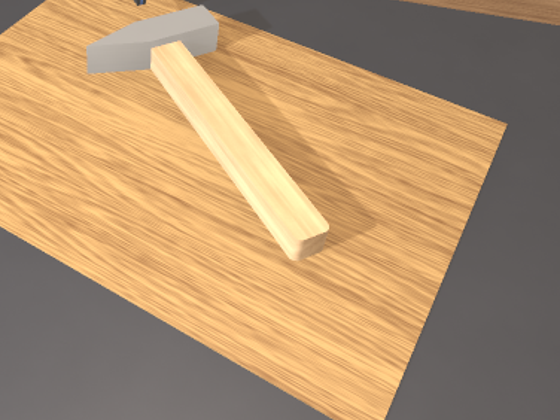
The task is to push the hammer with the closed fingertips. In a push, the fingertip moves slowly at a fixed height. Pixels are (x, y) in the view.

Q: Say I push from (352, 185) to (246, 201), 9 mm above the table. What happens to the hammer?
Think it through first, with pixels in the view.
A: In the view, it goes mostly left.
The center of mass is at (168, 49). Projected to the push's height, it's at (168, 54).
The push's line passes below the center of mass.
Pushing left, below the center of mass, turns it clockwise.
Answer: It slides, and turns clockwise by about 15° (seen from above).
